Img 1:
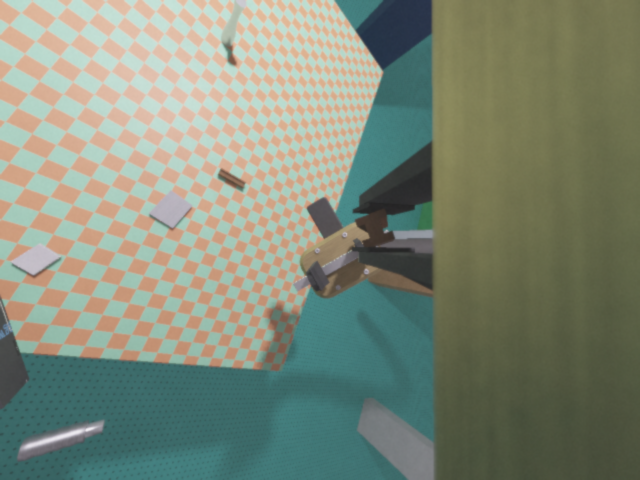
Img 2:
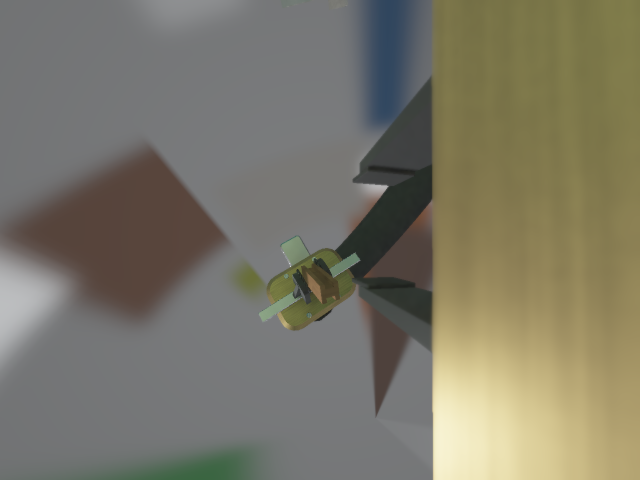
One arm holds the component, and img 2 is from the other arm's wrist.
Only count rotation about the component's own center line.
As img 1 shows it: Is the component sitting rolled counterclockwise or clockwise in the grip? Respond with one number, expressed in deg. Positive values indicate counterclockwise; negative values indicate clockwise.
19.2
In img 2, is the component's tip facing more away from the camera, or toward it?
Toward
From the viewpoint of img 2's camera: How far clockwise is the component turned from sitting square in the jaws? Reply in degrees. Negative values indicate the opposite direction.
19.2
